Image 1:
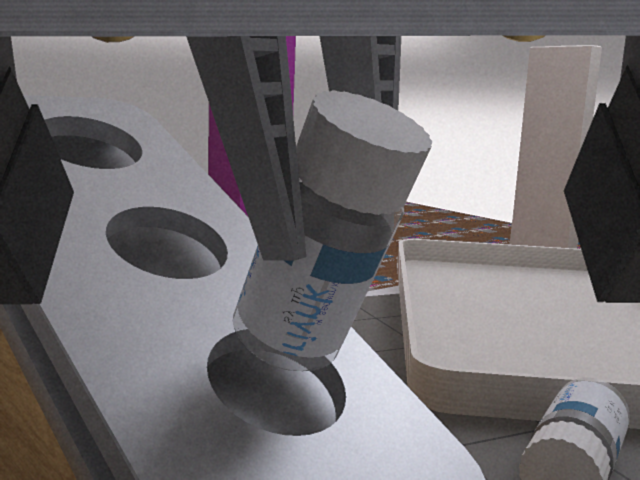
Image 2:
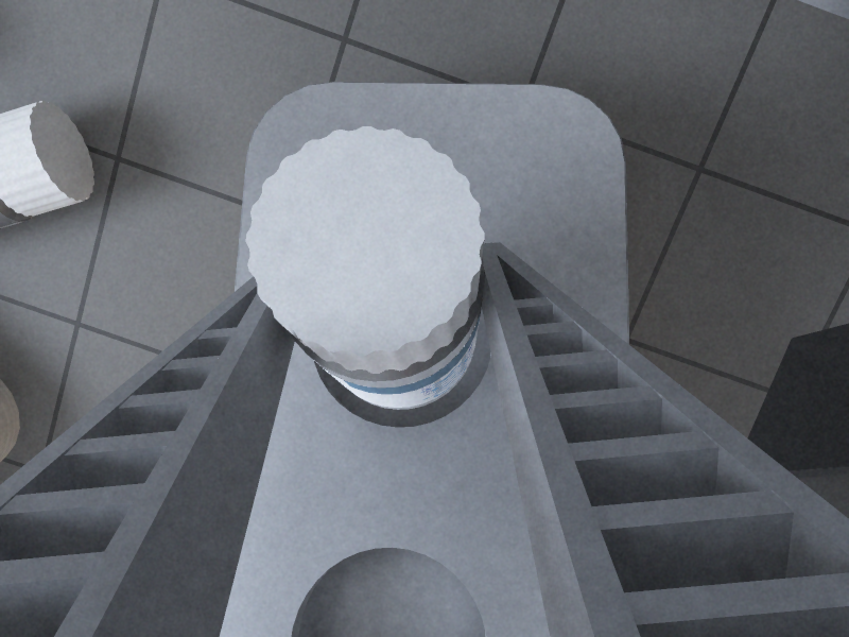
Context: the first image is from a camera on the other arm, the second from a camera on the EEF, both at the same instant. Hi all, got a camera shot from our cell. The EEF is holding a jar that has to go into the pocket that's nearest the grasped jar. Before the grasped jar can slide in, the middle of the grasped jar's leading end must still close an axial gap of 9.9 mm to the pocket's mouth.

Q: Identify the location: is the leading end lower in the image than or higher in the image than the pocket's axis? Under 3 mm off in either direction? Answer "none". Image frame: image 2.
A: none

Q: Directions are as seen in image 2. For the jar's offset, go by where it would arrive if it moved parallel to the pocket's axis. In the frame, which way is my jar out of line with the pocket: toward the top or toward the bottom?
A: bottom
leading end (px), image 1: x=284, y=337
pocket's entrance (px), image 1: x=278, y=377
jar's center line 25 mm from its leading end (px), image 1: x=324, y=239
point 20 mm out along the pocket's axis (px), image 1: x=308, y=306
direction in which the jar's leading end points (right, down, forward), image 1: [-0.33, 0.81, 0.49]
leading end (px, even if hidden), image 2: x=401, y=336
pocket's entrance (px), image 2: x=401, y=335
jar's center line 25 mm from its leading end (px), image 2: x=388, y=300
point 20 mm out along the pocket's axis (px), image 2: x=392, y=309
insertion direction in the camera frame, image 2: [0.04, 0.20, 0.98]
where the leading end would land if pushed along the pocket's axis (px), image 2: x=405, y=347
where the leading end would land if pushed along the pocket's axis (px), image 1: x=269, y=372

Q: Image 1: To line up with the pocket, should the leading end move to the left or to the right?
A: right
